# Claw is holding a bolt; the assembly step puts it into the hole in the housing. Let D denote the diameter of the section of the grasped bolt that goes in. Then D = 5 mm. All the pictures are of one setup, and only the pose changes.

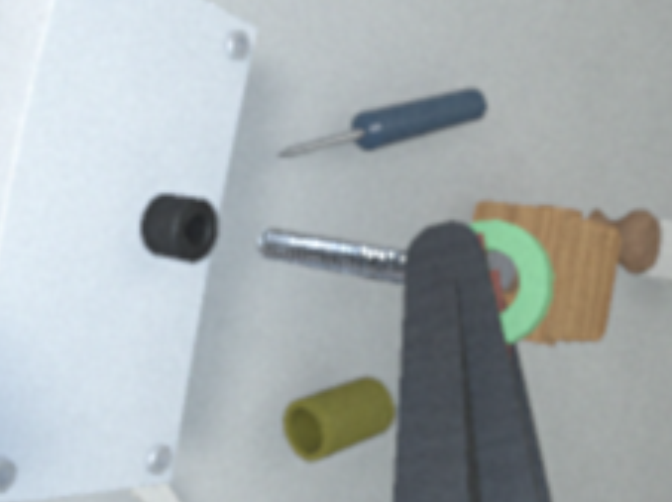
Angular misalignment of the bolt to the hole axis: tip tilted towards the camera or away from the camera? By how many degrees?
0.0°
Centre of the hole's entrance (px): (198, 230)

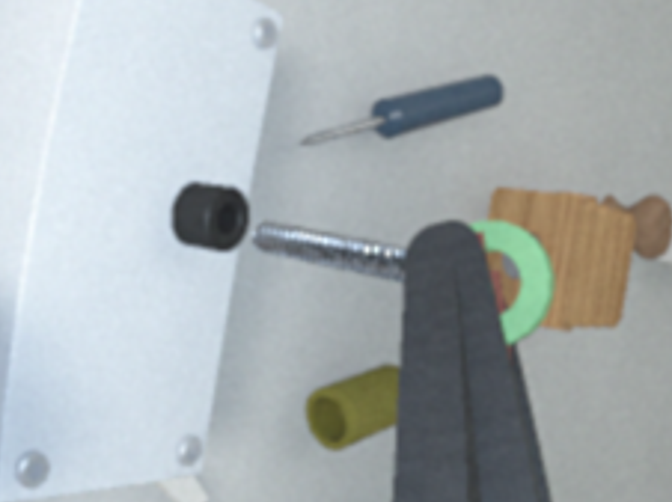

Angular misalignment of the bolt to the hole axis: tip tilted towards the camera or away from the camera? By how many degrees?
Towards, 3.0°
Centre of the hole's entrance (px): (229, 219)

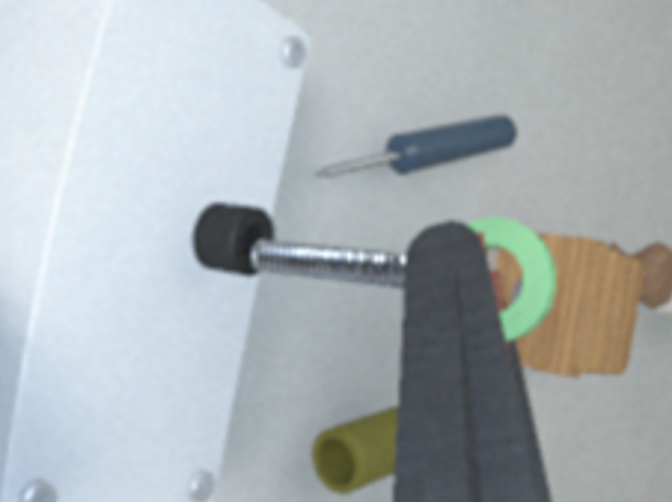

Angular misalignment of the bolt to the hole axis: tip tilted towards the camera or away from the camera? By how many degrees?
Towards, 1.6°
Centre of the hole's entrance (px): (255, 242)

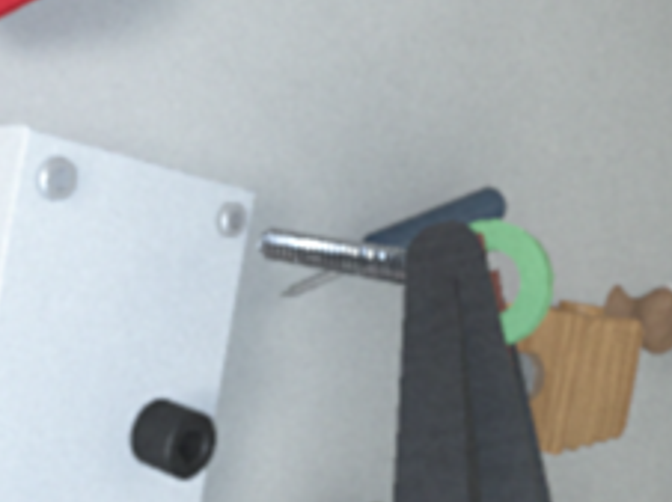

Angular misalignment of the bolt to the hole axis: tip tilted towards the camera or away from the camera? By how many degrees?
Towards, 0.8°
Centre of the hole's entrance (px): (193, 447)

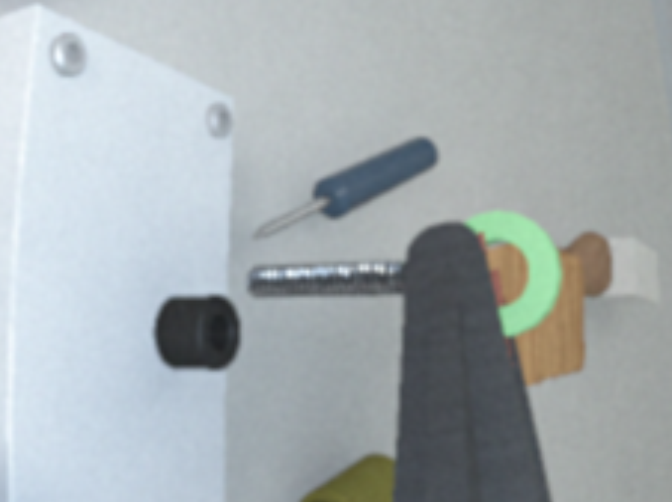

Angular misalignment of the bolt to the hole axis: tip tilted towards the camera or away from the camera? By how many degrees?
0.0°
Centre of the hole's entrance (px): (222, 332)

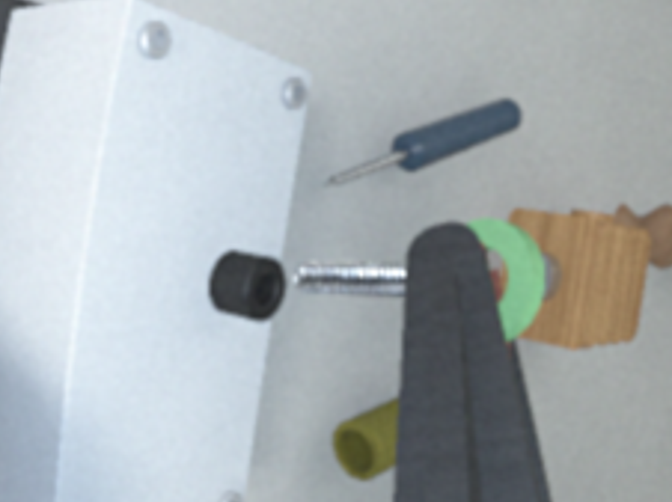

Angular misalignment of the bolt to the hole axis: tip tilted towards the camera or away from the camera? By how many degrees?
Away, 16.7°
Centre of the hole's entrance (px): (267, 290)
